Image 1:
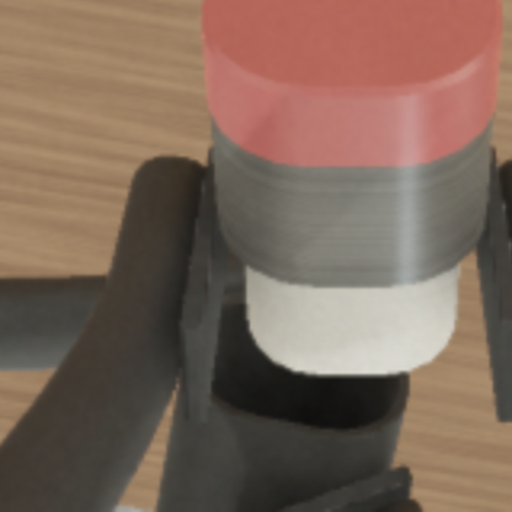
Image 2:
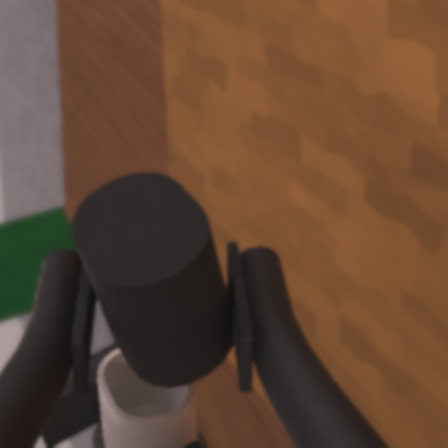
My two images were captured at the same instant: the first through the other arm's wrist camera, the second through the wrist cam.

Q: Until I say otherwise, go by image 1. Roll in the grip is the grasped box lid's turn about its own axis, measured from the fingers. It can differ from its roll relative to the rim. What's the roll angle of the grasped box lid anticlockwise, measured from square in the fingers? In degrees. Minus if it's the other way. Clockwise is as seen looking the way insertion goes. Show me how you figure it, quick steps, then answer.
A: Across its leading end, its midline runs from [186, 339] to [410, 385]
Square in the fingers, that would run from [190, 381] to [398, 344]
So it's rolled about 29° anticlockwise
Answer: 29
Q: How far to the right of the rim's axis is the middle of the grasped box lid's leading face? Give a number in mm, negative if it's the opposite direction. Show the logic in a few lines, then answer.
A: Leading end at [298, 362], rim at [352, 302]
Gap along the axis ≈ 15.5 mm
Pushed straight on, it lands at [295, 270]
Its miss has a component of 56.3 px to the left
Scale that way ≈ 9.46 px/mm
Offset = 56.3 / 9.46 = 6.0 mm
Answer: -6.0
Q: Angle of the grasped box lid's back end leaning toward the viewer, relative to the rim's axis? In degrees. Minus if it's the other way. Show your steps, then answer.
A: Leading end at [298, 362]
20 mm back along its center line: [268, 503]
If it were straight, that would be at [301, 467]
The difference has a component of 39.2 px toward the viewer
At about 8.19 px/mm, that's 39.2 / 8.19 = 4.8 mm
Its back end leans asin(4.8 / 20) = 14° that way, so its leading end points away from the viewer
Answer: 14
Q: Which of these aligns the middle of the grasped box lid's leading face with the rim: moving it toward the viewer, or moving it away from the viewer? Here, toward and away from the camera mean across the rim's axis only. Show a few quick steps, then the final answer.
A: Image 1: leading end at [298, 362], rim at [352, 302]
Image 2: leading end at [171, 324], rim at [145, 379]
Let g be the gap along the axis, d the offset away from image 1's camera, and s the offset to the right in image 1
s ≈ -6.0 mm
In image 1 it looks 6.3 mm out along the axis: 0.61 g - 0.79 d - 0.02 s = 6.3
In image 2 it looks 8.7 mm out along the axis: 0.76 g + 0.18 d + 0.63 s = 8.7
Solving: g = 15.4 mm, d = 4.1 mm
Answer: Toward
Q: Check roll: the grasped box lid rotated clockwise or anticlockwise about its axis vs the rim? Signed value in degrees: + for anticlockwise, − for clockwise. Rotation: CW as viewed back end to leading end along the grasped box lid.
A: 5
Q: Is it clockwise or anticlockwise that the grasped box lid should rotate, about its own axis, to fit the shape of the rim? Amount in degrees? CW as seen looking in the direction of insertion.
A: 5° clockwise
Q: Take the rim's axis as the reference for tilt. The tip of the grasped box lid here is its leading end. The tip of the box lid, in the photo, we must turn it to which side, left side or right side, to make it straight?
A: left
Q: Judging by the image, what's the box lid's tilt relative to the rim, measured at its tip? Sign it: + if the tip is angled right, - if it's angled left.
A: 11°
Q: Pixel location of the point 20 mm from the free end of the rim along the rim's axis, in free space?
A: [352, 419]
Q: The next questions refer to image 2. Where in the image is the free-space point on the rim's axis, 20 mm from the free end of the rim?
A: [138, 291]
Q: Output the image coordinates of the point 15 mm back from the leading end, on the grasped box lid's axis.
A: [153, 270]
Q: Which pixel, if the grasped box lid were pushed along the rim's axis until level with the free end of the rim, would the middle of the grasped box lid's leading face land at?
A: [175, 394]
